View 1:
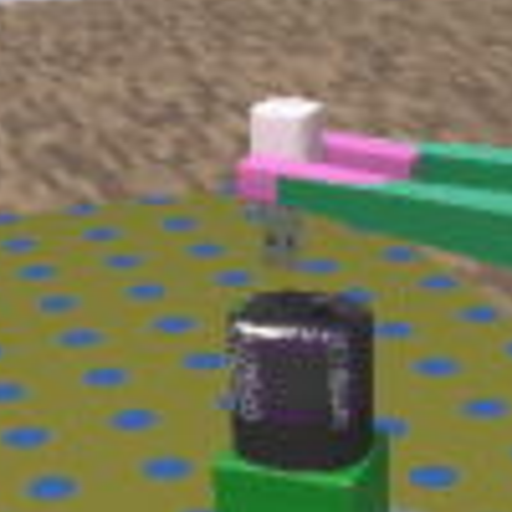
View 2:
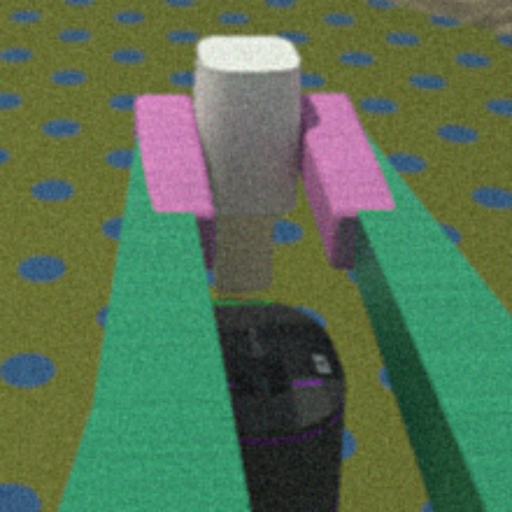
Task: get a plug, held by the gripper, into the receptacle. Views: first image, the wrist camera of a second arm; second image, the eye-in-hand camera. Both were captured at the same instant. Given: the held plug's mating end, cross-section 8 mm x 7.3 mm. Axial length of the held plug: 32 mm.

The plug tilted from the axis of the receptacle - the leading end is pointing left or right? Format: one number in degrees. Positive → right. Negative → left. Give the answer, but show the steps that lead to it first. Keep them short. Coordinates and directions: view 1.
Leading end at [287, 263]
30 mm back along its center line: [285, 116]
If it were straight, that would be at [285, 116]
The difference has a component of 0.0 px right
At about 5.21 px/mm, that's 0.0 / 5.21 = 0.0 mm
Its upper end leans asin(0.0 / 30) = 0° that way
Answer: 0
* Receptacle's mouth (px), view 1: [320, 314]
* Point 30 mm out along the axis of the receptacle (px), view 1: [319, 170]
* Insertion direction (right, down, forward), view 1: [-0.01, 0.97, 0.25]
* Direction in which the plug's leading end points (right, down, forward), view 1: [-0.01, 0.97, 0.25]
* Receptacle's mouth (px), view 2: [261, 375]
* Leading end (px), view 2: [240, 277]
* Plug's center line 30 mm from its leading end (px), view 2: [247, 66]
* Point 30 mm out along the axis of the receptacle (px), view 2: [269, 166]
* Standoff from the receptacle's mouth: 10.9 mm
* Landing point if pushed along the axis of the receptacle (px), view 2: [238, 348]
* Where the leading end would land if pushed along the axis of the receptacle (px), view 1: [288, 314]
